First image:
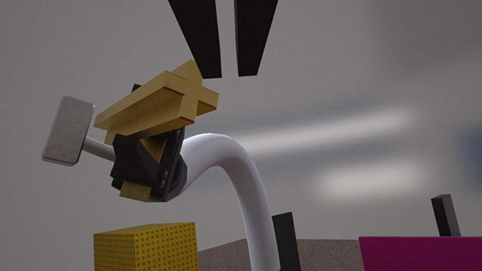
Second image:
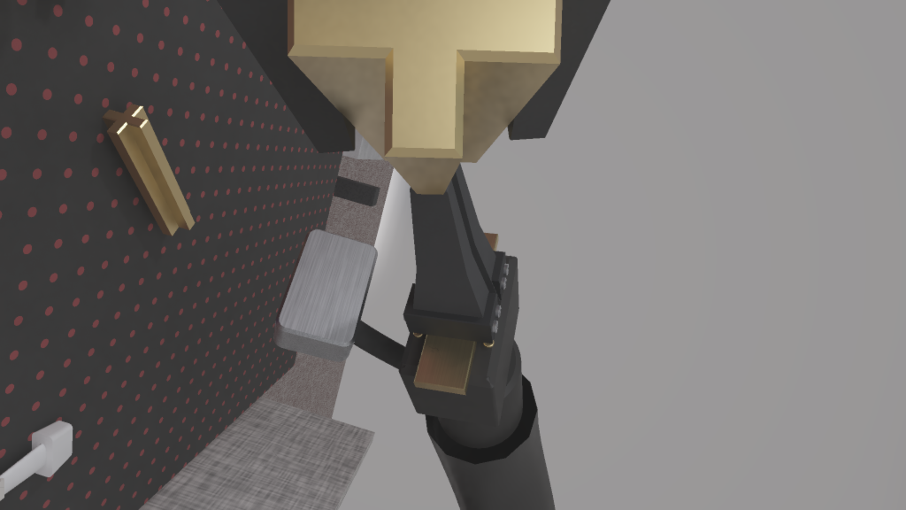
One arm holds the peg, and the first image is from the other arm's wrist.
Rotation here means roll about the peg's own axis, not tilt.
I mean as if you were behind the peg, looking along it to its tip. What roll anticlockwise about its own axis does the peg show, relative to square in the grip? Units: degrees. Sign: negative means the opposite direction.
-5
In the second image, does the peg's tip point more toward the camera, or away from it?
away
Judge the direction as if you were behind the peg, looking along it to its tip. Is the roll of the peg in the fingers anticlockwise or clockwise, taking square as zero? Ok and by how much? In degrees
clockwise, 5°
